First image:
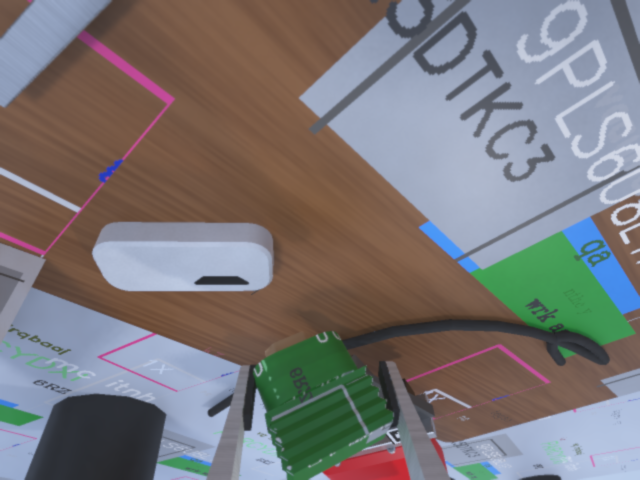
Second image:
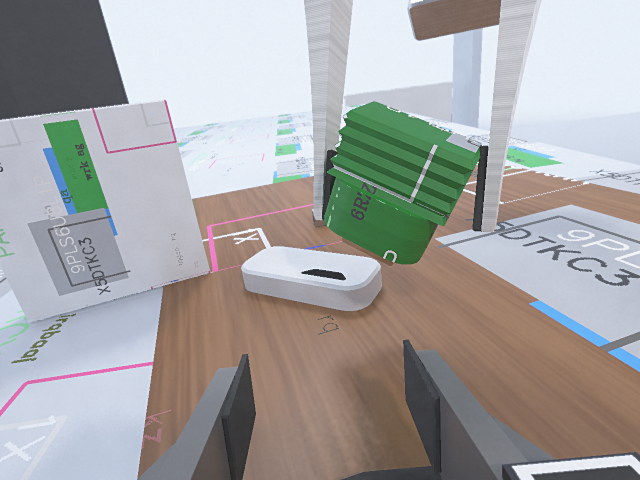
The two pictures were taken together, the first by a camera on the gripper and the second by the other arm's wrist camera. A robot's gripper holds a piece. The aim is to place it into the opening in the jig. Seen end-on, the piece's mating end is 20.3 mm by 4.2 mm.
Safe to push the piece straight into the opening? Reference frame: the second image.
Not yet. Swing the piece's back end 20° to the left and 12° further from the camera, pivoting on its tip. Shift the piece 17.8 mm to the left and 23.9 mm further from the camera. Then guide it straight in.
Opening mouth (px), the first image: (221, 280)
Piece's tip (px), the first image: (287, 339)
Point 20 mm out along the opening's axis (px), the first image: (215, 323)
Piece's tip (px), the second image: (367, 251)
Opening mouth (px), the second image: (324, 273)
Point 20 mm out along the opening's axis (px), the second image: (319, 231)
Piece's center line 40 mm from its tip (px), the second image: (409, 147)
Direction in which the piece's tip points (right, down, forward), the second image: [-0.24, 0.79, 0.56]
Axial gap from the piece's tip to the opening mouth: 20.0 mm
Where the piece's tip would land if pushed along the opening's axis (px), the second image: (371, 299)
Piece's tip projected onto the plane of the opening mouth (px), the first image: (287, 298)
